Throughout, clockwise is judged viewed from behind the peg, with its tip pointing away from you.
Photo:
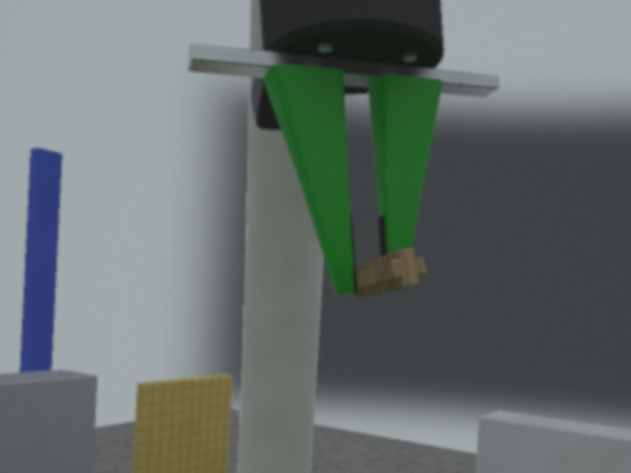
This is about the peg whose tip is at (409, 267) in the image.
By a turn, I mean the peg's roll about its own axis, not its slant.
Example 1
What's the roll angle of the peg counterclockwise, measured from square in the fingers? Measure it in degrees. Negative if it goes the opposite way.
-4.5
